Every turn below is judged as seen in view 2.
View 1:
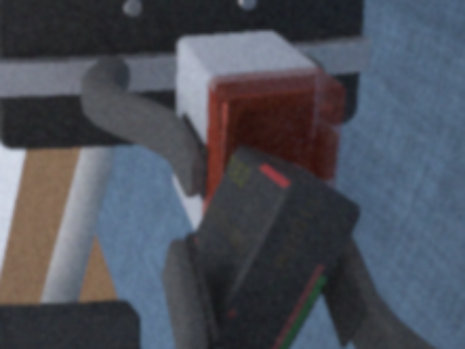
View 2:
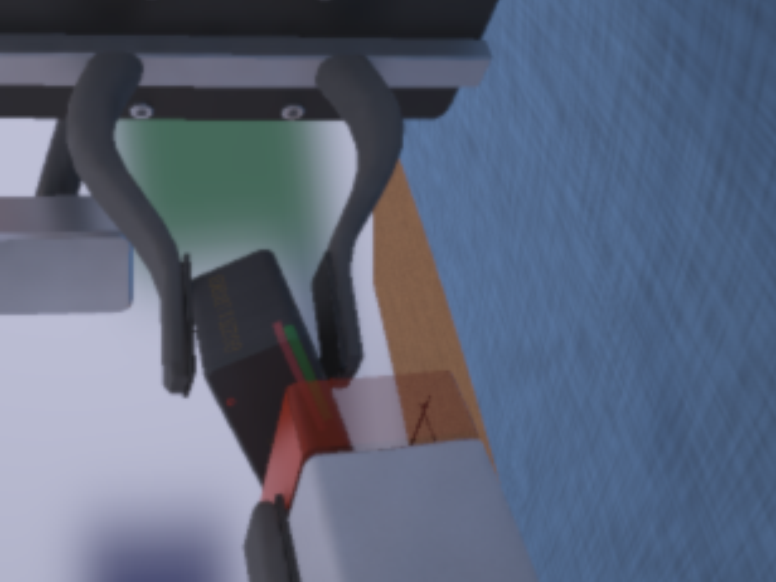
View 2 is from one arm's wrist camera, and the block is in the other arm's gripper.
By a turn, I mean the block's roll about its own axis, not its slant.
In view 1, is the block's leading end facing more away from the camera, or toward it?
Away
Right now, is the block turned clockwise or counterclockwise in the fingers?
Counterclockwise
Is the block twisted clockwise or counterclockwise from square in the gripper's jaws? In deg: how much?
26° counterclockwise
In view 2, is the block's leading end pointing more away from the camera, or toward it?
Toward
